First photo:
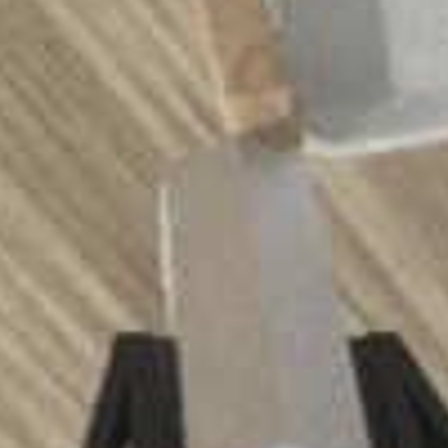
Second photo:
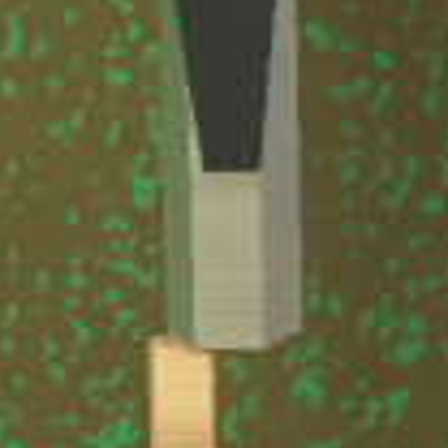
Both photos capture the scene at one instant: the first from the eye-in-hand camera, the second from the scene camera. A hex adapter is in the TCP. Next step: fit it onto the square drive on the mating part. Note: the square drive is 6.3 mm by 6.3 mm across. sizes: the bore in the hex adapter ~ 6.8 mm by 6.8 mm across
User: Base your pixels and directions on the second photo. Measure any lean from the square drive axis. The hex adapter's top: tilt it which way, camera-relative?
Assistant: Away from the camera.

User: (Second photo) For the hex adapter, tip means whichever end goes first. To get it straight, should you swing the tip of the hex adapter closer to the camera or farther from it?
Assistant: closer

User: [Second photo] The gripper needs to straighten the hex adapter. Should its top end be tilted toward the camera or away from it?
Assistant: away

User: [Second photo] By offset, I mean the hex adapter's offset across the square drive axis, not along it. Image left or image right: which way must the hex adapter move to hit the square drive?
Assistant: Image left

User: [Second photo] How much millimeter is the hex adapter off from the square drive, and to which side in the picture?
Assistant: 6 mm to the right

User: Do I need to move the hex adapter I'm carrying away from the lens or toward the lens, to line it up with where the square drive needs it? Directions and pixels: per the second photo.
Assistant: I need to move it away from the lens.

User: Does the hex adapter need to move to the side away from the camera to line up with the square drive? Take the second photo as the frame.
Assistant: Yes
